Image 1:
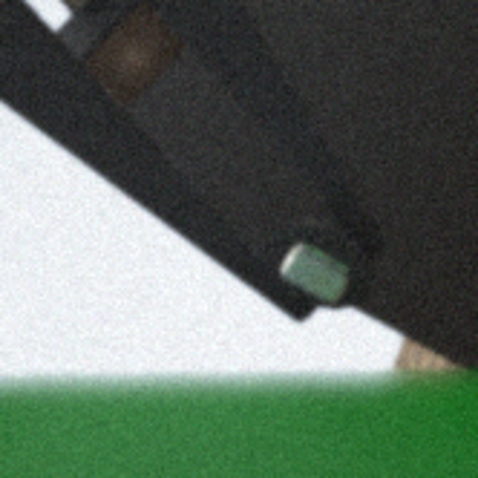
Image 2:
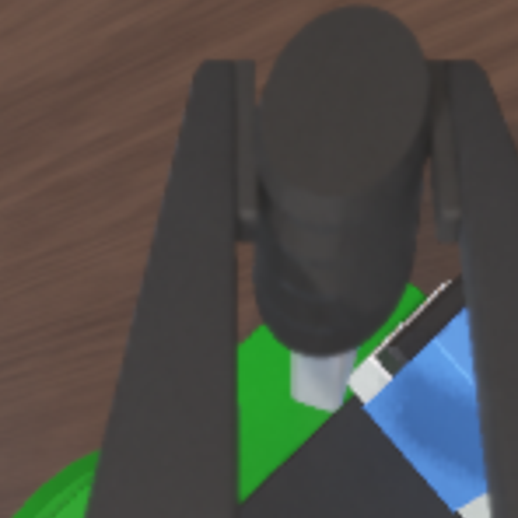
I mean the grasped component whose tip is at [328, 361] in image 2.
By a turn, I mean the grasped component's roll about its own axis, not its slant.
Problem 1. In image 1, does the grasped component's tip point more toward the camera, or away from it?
toward
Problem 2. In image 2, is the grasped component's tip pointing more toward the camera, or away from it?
away
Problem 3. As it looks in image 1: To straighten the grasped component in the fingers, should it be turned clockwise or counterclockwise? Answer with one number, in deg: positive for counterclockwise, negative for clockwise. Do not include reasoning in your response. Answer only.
-19
